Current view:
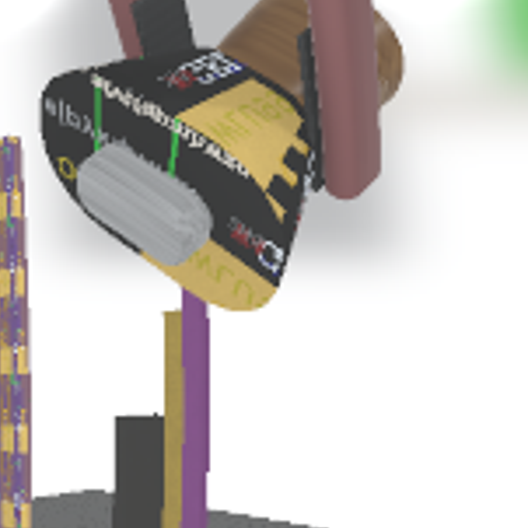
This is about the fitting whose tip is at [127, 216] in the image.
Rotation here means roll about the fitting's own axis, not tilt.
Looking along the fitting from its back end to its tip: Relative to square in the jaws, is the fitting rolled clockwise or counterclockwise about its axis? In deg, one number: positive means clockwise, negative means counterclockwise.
-19
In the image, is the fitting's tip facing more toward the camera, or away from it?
toward
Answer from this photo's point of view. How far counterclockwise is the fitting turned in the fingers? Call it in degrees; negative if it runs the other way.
-19
